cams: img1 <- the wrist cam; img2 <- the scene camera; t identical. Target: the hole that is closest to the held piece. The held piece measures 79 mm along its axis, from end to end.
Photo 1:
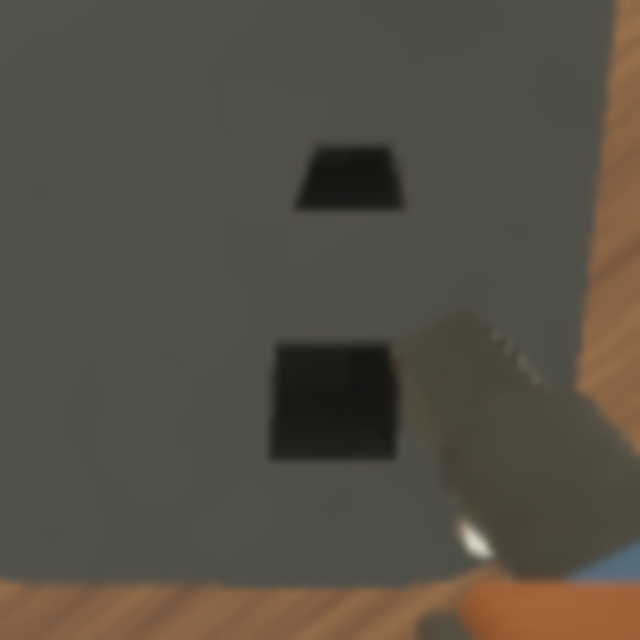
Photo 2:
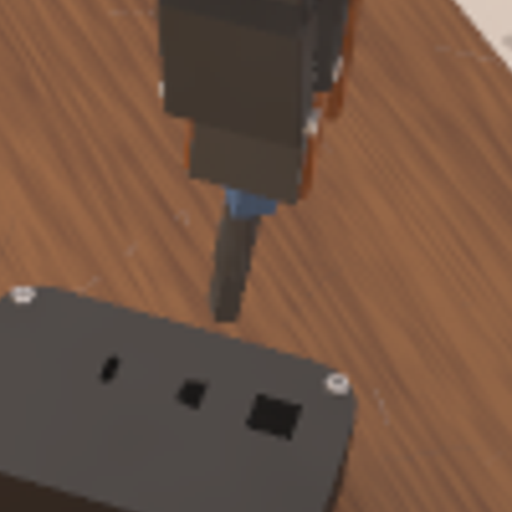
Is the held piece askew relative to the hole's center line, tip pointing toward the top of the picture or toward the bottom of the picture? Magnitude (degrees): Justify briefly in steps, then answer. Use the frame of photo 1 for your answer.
Tip at x=443, y=353
20 mm back along its center line: x=557, y=494
If it were straight, that would be at x=557, y=477
The difference has a component of 17.8 px toward the bottom of the picture
At about 17.7 px/mm, that's 17.8 / 17.7 = 1.0 mm
Its back end leans asin(1.0 / 20) = 3° that way, so its tip points toward the top of the picture
Answer: 3° up
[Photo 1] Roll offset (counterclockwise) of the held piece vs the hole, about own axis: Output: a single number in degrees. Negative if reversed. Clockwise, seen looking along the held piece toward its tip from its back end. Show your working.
Across its tip, its midline runs from x=388, y=382 to x=499, y=324
Matched to the hole, that would run from x=382, y=354 to x=504, y=353
So it's rolled about 31° counterclockwise
Answer: 31
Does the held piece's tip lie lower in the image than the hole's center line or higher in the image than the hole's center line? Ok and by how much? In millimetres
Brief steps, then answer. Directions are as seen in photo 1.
Tip at x=443, y=353, hole at x=351, y=179
Gap along the axis ≈ 27.6 mm
Pushed straight in, it lands at x=331, y=232
Its miss has a component of 52.8 px toward the bottom of the picture
Scale that way ≈ 13.13 px/mm
Offset = 52.8 / 13.13 = 4.0 mm
Answer: 4.0 mm lower
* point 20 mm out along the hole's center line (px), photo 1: x=431, y=256
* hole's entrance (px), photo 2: x=191, y=392
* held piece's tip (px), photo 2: x=221, y=310
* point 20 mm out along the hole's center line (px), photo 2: x=199, y=326
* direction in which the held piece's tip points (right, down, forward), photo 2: [-0.06, 0.71, 0.70]
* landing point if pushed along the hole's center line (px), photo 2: x=208, y=402
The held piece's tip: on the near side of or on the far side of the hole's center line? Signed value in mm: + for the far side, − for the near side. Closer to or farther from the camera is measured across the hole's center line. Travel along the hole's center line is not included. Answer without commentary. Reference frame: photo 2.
-1.9
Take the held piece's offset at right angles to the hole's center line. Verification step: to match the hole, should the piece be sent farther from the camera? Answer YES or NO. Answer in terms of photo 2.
YES
